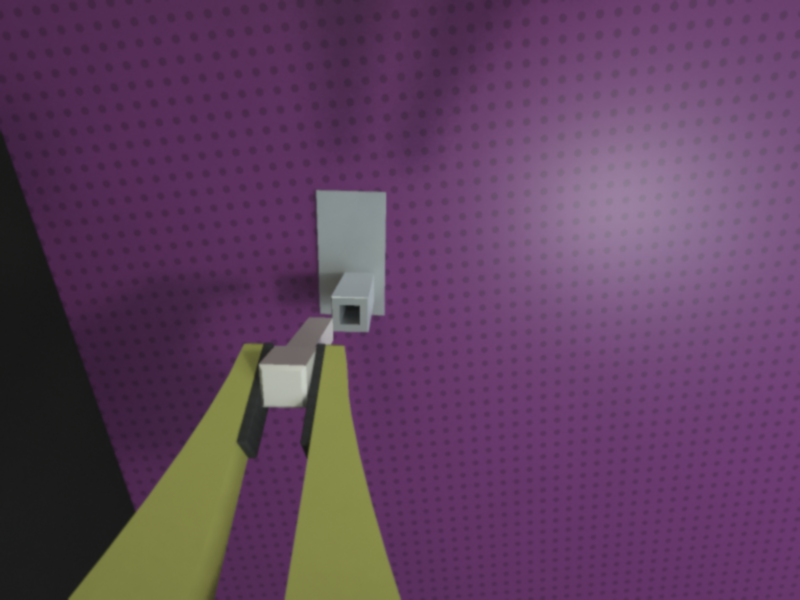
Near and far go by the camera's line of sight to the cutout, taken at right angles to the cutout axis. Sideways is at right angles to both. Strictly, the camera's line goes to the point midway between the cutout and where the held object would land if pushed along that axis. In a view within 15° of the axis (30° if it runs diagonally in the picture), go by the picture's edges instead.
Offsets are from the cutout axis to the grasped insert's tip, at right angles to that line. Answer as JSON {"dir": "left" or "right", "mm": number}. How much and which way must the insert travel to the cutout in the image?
{"dir": "right", "mm": 7.9}
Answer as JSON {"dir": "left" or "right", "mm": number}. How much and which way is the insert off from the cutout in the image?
{"dir": "left", "mm": 7.9}
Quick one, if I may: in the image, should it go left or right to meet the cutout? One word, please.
right
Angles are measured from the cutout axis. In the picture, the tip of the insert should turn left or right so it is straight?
left
